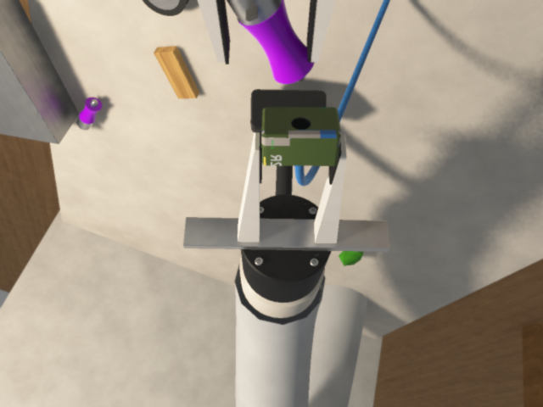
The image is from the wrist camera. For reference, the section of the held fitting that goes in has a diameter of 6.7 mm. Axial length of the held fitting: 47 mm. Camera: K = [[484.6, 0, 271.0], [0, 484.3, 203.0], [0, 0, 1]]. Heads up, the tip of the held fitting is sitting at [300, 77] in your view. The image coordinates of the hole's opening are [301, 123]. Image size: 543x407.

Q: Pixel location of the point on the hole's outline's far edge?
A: [301, 117]
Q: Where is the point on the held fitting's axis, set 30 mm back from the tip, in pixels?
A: [263, 13]
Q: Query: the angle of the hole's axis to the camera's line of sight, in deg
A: 51.8°
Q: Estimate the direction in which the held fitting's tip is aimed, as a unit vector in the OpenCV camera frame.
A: [0.43, 0.47, 0.77]
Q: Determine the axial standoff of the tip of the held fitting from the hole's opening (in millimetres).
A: 23.5 mm
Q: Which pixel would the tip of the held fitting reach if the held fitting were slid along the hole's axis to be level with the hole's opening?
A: [297, 128]
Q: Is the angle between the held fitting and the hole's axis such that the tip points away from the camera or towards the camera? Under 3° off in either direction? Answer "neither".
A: Away
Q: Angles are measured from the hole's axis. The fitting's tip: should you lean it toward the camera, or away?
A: toward
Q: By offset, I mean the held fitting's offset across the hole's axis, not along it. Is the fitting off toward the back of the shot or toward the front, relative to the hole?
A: Toward the front
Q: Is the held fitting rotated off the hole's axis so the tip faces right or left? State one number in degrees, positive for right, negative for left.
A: 24.2
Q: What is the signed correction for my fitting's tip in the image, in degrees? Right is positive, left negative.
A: -24.2°
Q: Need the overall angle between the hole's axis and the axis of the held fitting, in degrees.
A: 27.1°
